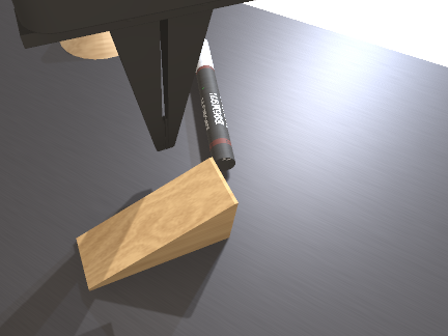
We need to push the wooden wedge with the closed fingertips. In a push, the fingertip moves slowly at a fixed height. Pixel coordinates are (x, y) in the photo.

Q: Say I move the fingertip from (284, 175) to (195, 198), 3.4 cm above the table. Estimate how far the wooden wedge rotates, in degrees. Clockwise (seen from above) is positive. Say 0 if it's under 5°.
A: 0

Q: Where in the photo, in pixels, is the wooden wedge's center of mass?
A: (172, 221)

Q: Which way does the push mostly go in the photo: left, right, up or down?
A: left
